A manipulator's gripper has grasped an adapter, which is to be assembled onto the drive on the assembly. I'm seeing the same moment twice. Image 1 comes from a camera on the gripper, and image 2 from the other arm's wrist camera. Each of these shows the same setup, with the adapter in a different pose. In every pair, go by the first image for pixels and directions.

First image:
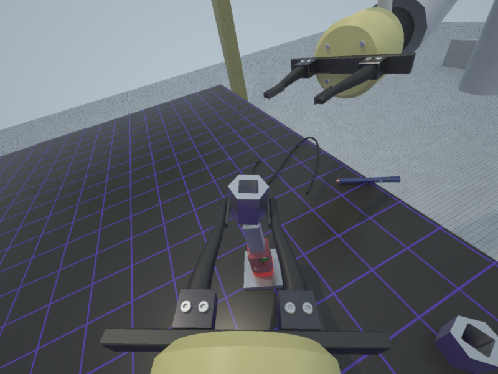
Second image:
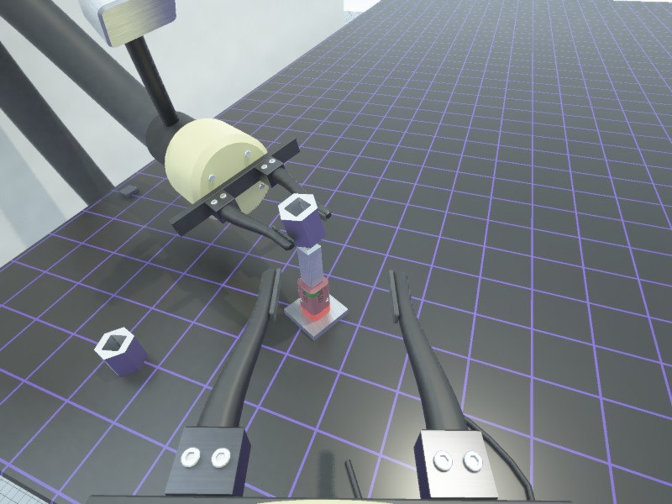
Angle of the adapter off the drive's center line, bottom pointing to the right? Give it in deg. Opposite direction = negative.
-10.4
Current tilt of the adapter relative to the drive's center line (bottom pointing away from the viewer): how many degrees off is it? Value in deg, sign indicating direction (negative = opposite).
3.6
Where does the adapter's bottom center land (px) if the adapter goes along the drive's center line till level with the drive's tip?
[250, 220]
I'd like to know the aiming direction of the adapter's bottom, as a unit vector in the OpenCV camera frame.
[-0.01, 0.73, 0.69]

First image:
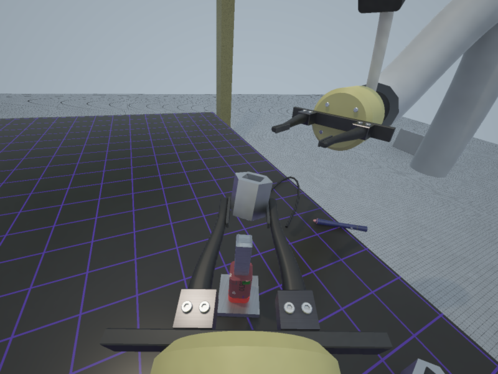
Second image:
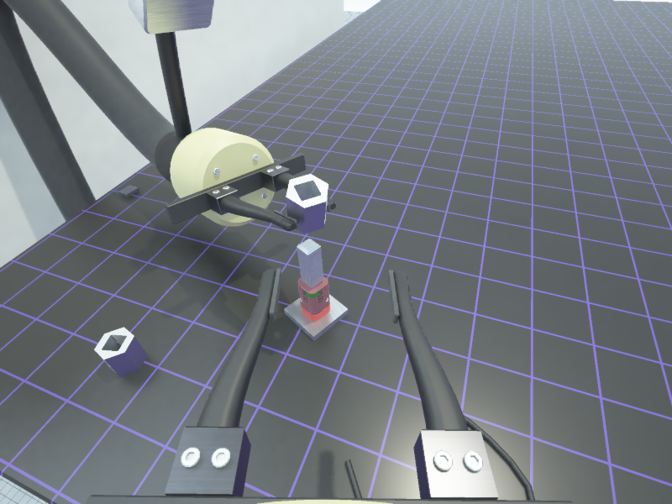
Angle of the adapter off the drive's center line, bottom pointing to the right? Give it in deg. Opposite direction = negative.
-4.5
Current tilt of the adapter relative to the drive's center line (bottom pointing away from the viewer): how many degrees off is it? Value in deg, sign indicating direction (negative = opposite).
-13.9
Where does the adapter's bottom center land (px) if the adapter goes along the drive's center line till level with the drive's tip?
[244, 236]
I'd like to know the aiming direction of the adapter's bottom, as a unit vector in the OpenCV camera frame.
[-0.17, 0.93, 0.33]
